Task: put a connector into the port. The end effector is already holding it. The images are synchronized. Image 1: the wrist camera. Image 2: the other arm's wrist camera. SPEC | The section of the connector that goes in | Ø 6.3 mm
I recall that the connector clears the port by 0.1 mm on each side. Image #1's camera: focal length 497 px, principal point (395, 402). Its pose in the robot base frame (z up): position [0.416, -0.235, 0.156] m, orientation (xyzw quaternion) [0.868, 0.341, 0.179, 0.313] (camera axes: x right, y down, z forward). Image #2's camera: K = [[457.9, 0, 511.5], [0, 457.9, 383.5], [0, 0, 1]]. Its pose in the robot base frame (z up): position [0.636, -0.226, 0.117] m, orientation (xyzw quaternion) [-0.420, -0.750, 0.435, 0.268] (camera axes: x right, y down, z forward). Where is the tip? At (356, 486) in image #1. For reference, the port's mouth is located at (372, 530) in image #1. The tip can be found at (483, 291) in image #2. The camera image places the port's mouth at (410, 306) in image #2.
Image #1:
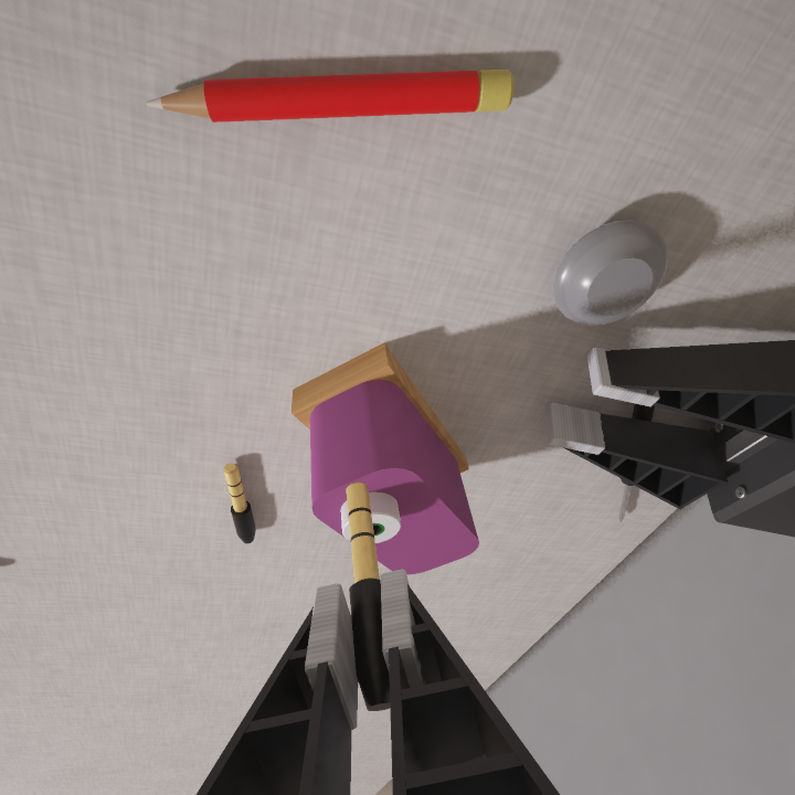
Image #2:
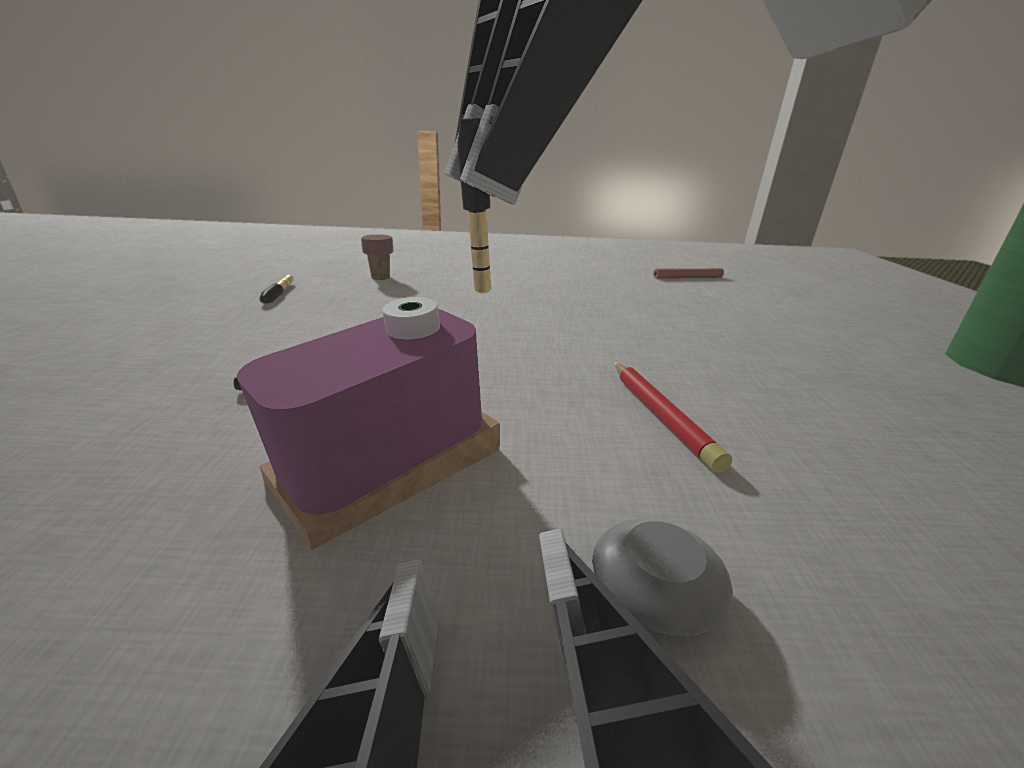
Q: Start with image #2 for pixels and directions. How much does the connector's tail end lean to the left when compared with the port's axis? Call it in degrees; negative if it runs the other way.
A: 1
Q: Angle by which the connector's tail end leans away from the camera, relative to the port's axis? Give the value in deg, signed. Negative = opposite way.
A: -1
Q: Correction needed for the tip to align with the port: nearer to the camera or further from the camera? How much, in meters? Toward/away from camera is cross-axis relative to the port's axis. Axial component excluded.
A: 0.0067 m nearer
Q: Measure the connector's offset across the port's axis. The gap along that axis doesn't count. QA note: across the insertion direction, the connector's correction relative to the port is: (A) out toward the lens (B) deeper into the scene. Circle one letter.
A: A
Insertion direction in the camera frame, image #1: [-0.14, -0.71, 0.69]
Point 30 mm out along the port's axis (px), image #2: (397, 219)
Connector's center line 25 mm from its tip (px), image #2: (478, 222)
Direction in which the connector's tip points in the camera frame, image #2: [0.04, 0.84, 0.54]
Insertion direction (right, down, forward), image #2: [0.02, 0.85, 0.52]
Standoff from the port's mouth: 0.0011 m
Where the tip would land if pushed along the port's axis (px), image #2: (483, 294)
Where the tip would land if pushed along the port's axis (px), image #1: (356, 483)
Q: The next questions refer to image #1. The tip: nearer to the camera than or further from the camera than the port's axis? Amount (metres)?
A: 0.0275 m nearer
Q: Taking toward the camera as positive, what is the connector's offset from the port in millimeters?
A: 27.5 mm
